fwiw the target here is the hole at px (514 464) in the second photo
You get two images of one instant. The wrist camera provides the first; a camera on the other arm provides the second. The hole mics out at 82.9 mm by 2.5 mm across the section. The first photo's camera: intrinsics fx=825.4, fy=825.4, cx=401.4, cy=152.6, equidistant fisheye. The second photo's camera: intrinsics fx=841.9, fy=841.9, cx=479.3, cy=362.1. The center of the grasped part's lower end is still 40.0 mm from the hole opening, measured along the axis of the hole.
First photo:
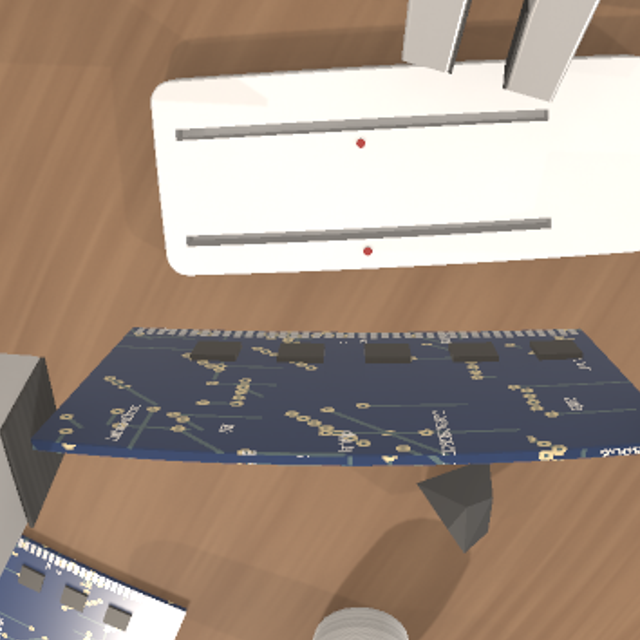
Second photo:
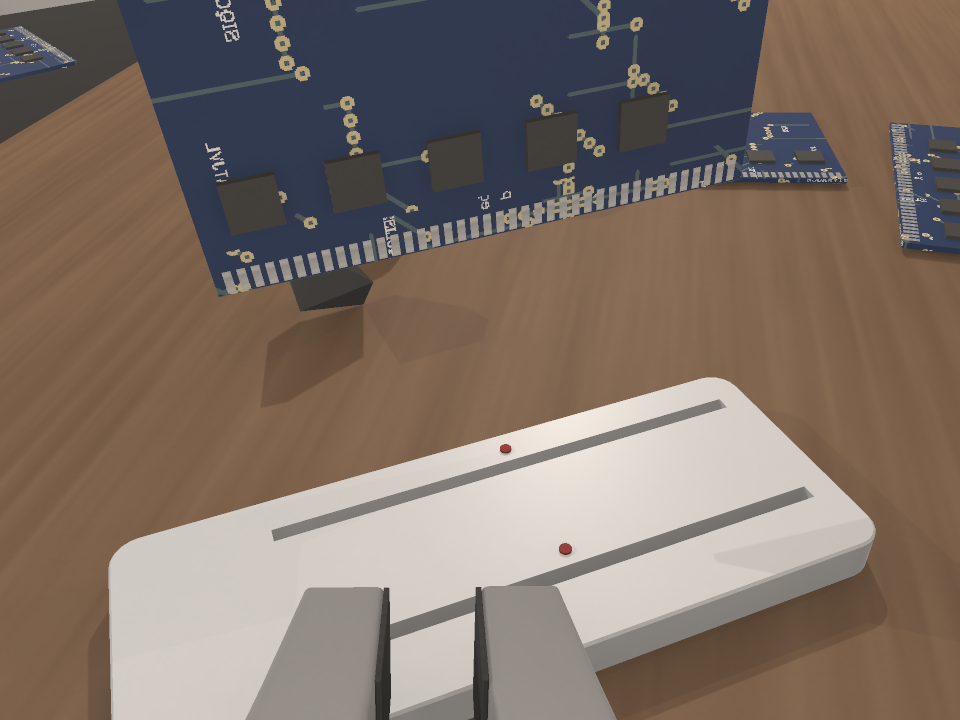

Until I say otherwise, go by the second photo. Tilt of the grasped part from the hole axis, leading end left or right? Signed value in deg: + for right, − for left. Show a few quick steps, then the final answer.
Leading end at [492, 232]
30 mm back along its center line: [479, 33]
If it were straight, that would be at [485, 26]
The difference has a component of 5.4 px left
At about 7.8 px/mm, that's 5.4 / 7.8 = 0.7 mm
Its rear end leans asin(0.7 / 30) = 1° that way, so its leading end points right
=> +1
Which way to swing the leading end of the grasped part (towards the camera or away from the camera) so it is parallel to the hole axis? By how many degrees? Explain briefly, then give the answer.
Leading end at [492, 232]
30 mm back along its center line: [479, 33]
If it were straight, that would be at [485, 26]
The difference has a component of 6.1 px towards the camera
At about 2.18 px/mm, that's 6.1 / 2.18 = 2.8 mm
Its rear end leans asin(2.8 / 30) = 5° that way, so its leading end points away from the camera
=> Towards, 5°
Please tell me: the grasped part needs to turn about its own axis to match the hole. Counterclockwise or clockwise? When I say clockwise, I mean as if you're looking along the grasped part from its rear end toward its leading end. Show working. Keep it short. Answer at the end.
Across its leading end, its midline runs from [232, 291] to [726, 179]
Matched to the hole, that would run from [234, 302] to [718, 172]
So it's rolled about 4° clockwise
=> Counterclockwise
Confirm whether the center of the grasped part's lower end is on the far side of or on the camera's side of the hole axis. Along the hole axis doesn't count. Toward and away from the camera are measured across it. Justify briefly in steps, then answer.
The second photo: leading end at [492, 232], hole at [514, 464]
The first photo: leading end at [356, 336], hole at [366, 233]
Let g be the gap along the axis, d the offset away from the second photo's camera, and s the offset to the right in the second photo
s ≈ -2.3 mm
In the second photo it looks 34.7 mm out along the axis: 0.72 g + 0.69 d + 0.01 s = 34.7
In the first photo it looks 18.5 mm out along the axis: 0.25 g + 0.96 d - 0.15 s = 18.5
Solving: g = 40.1 mm, d = 8.5 mm
=> Far side
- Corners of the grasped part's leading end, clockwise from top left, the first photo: [143, 327], [570, 328], [570, 336], [143, 335]
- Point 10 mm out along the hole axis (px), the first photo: [364, 245]
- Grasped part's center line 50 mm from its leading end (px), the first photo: [357, 454]
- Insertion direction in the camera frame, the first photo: [0.00, -0.16, 0.99]
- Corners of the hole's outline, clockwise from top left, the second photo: [277, 528], [714, 400], [722, 408], [280, 539]
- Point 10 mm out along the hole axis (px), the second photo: [513, 420]
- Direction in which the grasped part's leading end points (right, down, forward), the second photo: [0.07, 0.74, 0.67]
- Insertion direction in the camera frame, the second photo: [0.04, 0.80, 0.60]
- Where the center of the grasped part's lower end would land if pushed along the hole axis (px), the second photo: [500, 432]
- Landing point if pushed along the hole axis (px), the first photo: [365, 270]
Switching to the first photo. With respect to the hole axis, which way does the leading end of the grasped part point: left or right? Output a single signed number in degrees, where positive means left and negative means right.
+2
